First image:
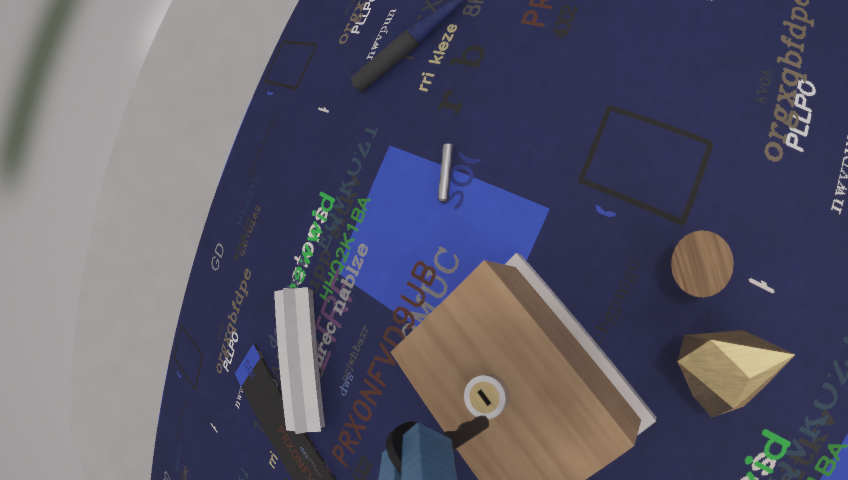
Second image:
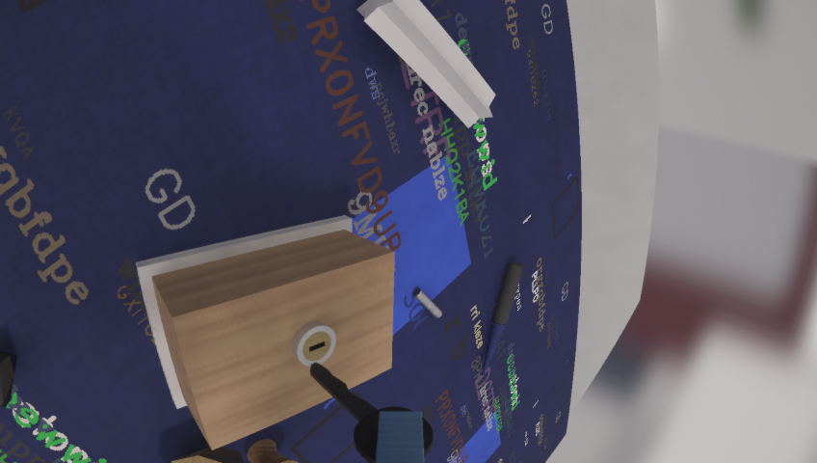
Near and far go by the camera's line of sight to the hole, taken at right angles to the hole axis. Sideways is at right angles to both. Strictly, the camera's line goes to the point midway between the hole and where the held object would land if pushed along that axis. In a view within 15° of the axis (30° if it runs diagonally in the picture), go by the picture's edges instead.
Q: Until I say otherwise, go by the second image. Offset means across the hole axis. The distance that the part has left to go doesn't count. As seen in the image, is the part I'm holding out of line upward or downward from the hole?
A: downward
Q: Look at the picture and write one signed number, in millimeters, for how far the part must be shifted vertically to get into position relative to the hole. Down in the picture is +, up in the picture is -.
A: -5.9 mm
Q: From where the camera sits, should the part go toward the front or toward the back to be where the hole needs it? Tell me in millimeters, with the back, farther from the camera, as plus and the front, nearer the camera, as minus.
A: +4.2 mm
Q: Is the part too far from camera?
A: No
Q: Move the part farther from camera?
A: Yes
